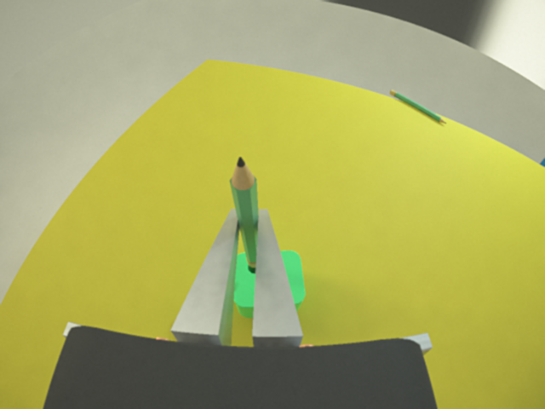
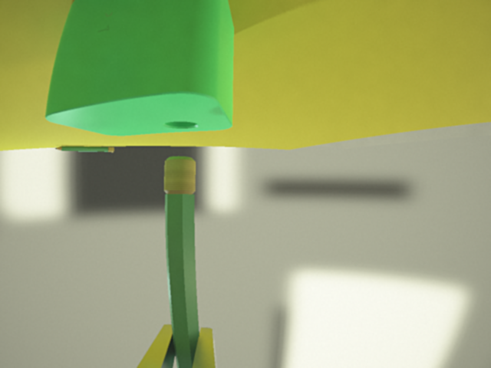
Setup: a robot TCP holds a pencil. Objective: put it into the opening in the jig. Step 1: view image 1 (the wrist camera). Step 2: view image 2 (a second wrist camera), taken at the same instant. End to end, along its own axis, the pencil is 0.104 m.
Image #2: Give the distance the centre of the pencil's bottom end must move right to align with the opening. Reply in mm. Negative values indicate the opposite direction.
0
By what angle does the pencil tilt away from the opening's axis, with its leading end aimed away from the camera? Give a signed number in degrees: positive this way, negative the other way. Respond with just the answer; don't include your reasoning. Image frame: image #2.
7
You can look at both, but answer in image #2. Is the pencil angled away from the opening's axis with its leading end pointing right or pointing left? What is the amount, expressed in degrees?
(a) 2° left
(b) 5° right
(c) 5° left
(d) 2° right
d
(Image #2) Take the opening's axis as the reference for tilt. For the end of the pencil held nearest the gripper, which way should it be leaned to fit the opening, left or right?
right
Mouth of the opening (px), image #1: (254, 266)
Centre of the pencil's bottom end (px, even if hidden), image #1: (254, 261)
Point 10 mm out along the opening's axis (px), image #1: (254, 261)
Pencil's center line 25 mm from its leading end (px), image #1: (252, 248)
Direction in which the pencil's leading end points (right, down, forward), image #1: [-0.02, 0.48, 0.88]
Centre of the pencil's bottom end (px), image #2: (180, 158)
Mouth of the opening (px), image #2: (181, 125)
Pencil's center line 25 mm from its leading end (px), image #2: (180, 244)
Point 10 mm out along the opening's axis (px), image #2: (180, 159)
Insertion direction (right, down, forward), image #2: [0.00, -1.00, -0.04]
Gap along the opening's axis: 10 mm
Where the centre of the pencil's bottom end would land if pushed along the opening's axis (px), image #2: (181, 125)
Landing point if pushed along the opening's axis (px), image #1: (254, 266)
